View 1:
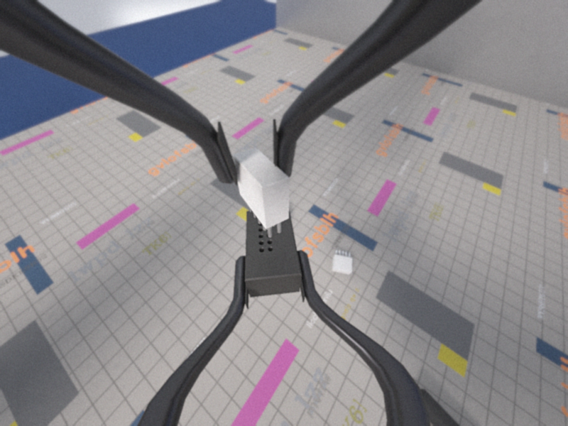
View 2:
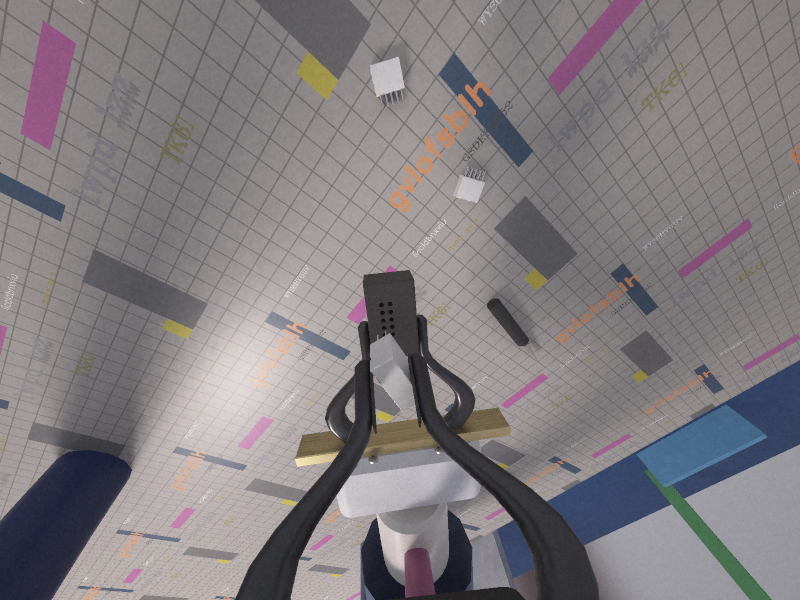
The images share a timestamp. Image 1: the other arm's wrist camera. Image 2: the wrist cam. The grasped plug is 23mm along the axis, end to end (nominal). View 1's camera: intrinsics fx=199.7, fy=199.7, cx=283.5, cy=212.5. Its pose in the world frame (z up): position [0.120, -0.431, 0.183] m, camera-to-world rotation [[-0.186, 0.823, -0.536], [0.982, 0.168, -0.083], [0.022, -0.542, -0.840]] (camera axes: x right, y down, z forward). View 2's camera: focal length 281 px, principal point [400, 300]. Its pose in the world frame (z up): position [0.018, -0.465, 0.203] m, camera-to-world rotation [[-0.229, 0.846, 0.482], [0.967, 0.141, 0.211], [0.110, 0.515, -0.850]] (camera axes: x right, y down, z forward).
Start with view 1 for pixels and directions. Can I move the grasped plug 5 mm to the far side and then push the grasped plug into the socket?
No. Roll the grasped plug 26.1° clockwise, as seen from its rear end. Then make that move, and push it straight in.
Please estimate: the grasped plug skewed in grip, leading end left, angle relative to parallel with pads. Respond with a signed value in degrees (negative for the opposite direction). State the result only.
0.0
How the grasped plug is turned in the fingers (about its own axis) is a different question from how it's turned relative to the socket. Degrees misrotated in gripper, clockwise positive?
-26.1°
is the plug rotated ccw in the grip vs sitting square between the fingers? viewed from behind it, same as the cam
yes
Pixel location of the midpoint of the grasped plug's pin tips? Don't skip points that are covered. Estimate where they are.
[264, 220]
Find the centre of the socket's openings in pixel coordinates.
[265, 235]
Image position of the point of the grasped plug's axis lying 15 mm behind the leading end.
[261, 187]
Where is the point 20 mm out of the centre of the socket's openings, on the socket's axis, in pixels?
[261, 201]
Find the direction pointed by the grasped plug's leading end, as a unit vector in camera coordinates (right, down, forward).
[0.00, 0.69, 0.72]
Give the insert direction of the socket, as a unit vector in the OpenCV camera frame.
[0.00, 0.69, 0.72]
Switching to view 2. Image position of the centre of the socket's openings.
[387, 320]
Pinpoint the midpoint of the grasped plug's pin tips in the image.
[392, 347]
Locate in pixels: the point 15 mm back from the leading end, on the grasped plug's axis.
[395, 370]
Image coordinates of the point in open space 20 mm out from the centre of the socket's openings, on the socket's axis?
[390, 343]
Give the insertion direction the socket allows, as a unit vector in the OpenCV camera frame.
[-0.10, -0.34, 0.93]
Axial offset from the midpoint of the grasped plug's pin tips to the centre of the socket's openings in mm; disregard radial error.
15 mm
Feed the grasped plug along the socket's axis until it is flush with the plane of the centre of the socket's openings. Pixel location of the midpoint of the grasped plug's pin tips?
[390, 330]
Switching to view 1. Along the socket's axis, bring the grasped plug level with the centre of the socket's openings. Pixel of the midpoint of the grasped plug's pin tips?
[267, 244]
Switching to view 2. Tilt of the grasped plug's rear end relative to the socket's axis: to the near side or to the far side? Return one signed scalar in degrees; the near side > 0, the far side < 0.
0.0
